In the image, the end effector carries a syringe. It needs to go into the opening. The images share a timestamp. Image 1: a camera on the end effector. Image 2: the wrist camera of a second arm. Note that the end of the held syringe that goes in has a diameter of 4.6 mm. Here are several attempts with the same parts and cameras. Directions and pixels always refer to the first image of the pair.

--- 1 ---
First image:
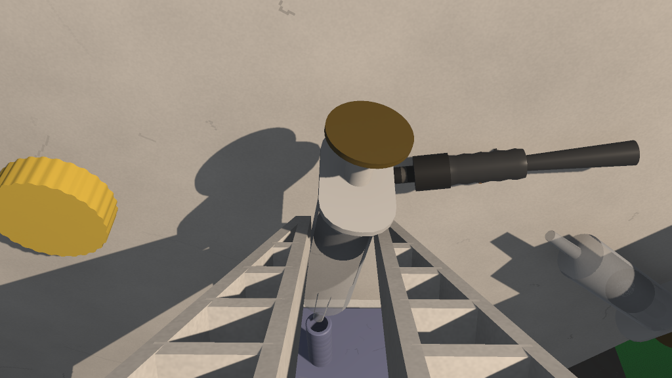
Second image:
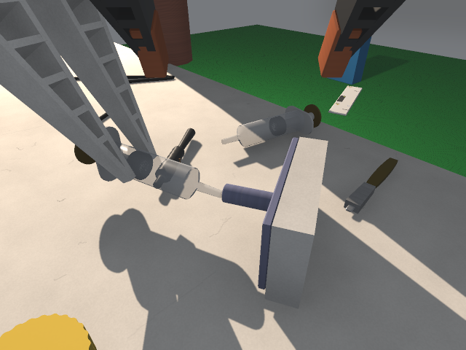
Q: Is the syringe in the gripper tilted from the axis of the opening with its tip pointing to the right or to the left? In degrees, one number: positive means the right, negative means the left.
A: -9
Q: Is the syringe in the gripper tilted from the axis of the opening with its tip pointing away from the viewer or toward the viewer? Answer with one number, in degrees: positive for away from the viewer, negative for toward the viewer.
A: 3
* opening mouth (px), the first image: [318, 323]
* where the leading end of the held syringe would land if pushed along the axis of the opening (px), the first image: [318, 319]
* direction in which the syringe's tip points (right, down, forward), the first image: [-0.15, 0.64, 0.75]

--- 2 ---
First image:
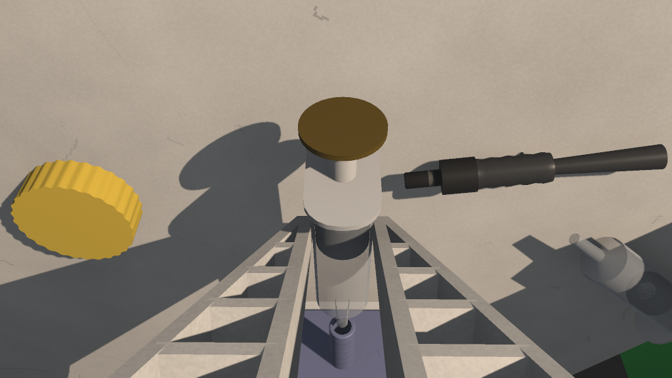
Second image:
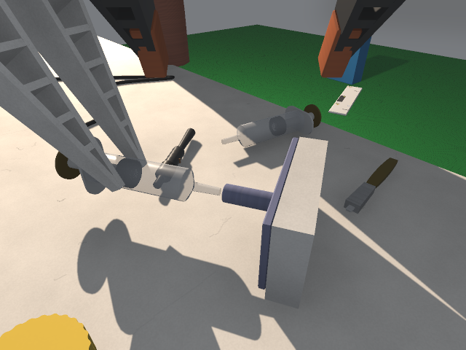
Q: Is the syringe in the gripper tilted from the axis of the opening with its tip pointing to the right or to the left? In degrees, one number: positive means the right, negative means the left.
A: 0
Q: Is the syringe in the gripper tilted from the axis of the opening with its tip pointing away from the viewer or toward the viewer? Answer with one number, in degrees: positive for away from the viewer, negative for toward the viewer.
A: 0
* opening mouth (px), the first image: [342, 325]
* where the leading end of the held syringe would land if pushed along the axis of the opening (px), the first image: [342, 325]
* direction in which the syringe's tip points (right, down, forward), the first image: [0.01, 0.68, 0.74]
